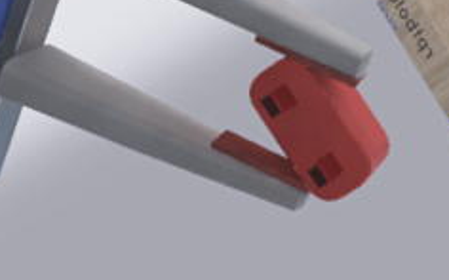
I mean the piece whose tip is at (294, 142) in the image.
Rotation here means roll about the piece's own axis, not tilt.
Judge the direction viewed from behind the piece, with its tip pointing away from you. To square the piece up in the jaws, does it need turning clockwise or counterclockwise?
Clockwise
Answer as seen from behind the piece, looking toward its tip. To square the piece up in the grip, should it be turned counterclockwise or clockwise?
Clockwise
